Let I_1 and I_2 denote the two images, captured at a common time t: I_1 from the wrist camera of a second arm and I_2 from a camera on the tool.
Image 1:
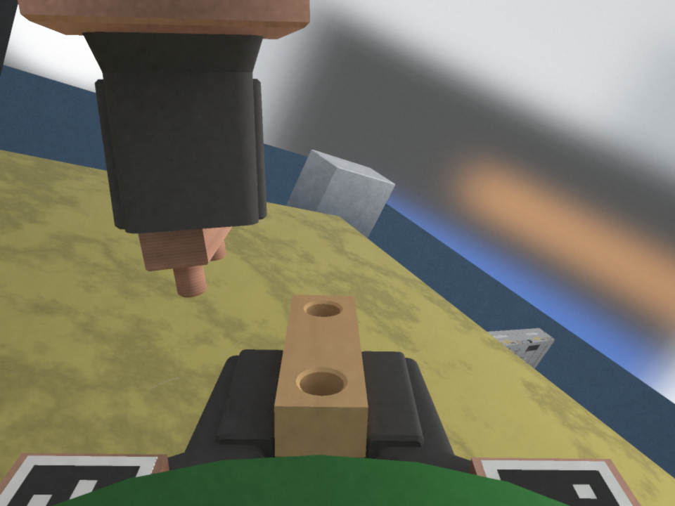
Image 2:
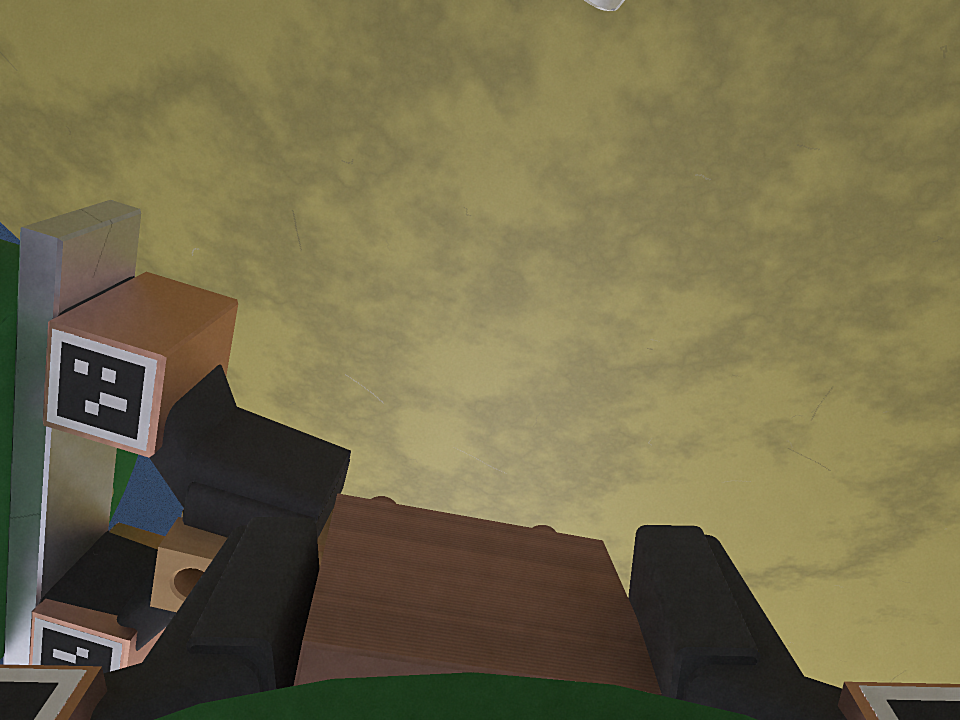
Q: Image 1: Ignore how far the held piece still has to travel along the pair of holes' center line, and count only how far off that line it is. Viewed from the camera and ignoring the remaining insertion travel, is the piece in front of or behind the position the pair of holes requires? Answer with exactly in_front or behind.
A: behind
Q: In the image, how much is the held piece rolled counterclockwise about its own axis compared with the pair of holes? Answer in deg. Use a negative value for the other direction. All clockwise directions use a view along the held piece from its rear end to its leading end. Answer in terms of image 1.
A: 2
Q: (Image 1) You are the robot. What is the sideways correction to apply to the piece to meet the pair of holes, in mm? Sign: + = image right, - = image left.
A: +20.1 mm
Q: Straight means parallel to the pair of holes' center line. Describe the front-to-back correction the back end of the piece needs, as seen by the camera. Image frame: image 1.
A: Leaning toward the camera
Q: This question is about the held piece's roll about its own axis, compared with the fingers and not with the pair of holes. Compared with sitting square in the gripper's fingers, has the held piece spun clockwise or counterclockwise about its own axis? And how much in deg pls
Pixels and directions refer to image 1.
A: clockwise, 12°
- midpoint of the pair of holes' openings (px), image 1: [322, 339]
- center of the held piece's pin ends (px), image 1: [205, 274]
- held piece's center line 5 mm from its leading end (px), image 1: [201, 250]
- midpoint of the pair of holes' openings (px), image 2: [268, 603]
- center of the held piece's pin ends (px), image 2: [462, 524]
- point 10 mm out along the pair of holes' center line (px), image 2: [248, 653]
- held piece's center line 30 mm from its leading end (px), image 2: [476, 669]
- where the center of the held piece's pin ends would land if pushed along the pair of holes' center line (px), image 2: [462, 519]
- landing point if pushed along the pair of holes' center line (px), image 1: [205, 279]
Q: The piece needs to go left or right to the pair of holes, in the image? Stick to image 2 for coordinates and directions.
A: Left
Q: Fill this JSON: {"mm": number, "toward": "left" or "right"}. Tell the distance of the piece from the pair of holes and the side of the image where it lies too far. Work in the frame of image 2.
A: {"mm": 24.8, "toward": "right"}
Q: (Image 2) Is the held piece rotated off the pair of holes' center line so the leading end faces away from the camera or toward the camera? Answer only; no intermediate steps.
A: away
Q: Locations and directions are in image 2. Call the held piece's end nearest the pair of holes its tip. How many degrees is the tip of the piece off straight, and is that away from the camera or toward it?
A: 7°, away from the camera
